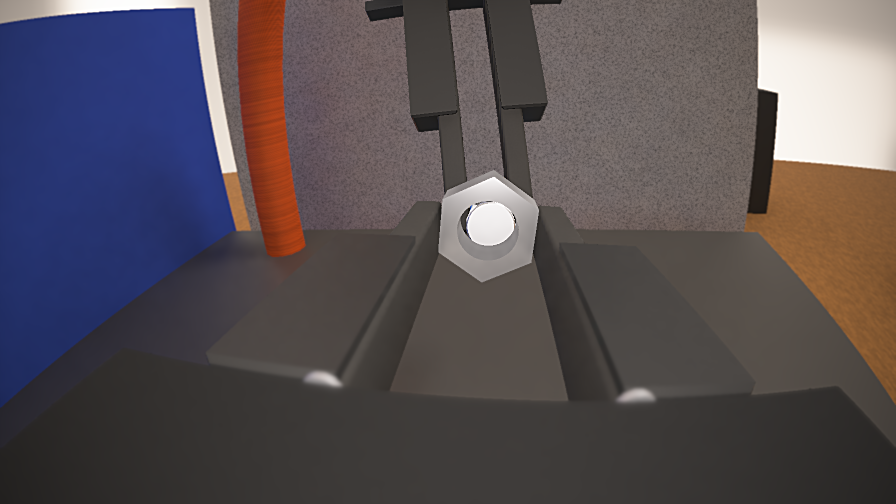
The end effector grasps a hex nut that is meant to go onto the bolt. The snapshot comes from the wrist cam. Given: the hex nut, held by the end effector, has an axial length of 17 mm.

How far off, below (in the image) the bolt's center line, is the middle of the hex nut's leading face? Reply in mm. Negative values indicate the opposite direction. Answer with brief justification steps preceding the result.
Leading end at (488, 219), bolt at (490, 226)
Gap along the axis ≈ 8.1 mm
Pushed straight on, it lands at (488, 216)
Its miss has a component of 10.1 px up in the image
Scale that way ≈ 2.55 px/mm
Offset = 10.1 / 2.55 = 4.0 mm
=> -4.0
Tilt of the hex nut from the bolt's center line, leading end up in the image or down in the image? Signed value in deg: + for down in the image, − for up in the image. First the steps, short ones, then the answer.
Leading end at (488, 219)
10 mm back along its center line: (488, 226)
If it were straight, that would be at (488, 222)
The difference has a component of 3.7 px down in the image
At about 2.85 px/mm, that's 3.7 / 2.85 = 1.3 mm
Its back end leans asin(1.3 / 10) = 7° that way, so its leading end points up in the image
=> -7
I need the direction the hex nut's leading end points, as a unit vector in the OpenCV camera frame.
[0.10, -0.31, 0.94]
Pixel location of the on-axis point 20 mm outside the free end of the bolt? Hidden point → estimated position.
(490, 234)
